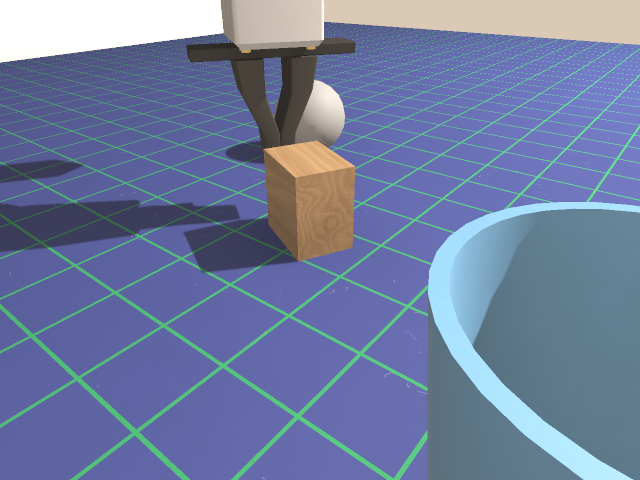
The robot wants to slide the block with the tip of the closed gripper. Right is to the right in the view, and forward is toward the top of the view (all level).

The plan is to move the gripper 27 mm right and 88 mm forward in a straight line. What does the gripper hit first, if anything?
The ball
